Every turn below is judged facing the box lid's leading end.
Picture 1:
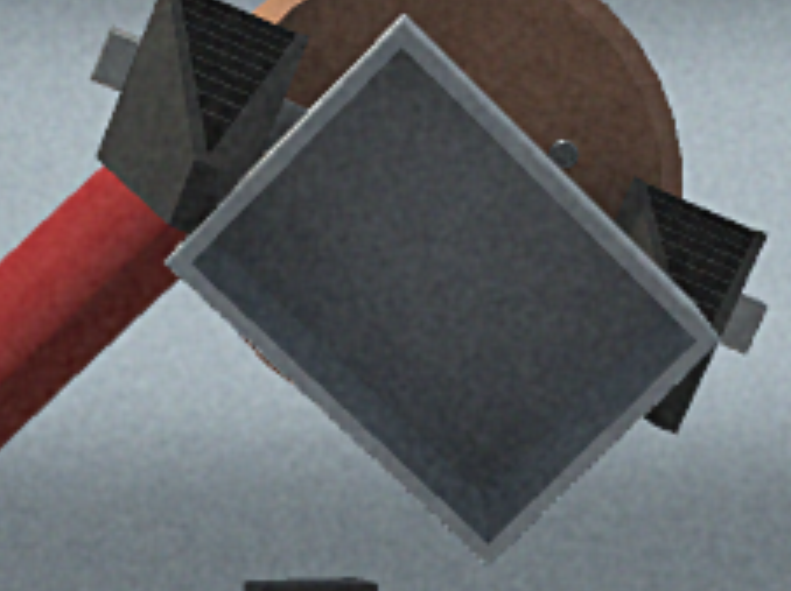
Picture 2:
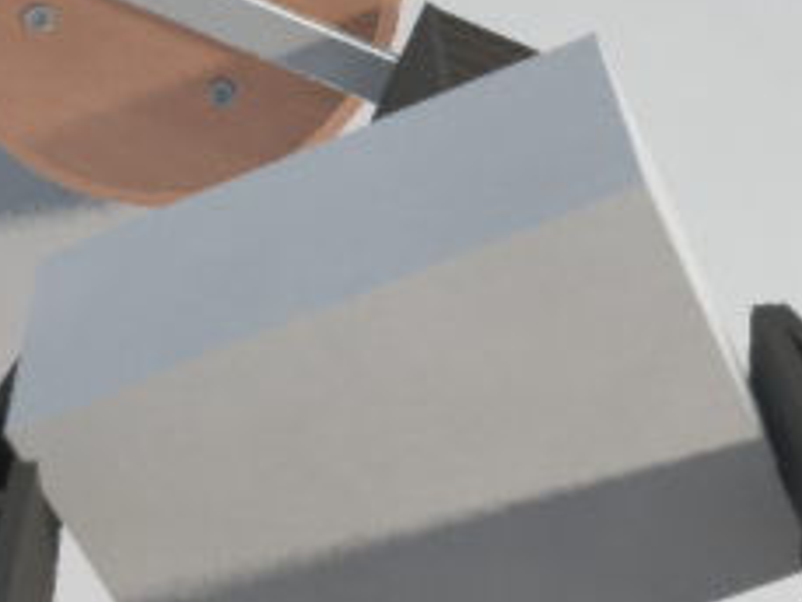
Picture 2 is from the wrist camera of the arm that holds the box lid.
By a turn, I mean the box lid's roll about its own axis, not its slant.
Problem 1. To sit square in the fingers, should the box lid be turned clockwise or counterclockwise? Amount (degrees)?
22° counterclockwise
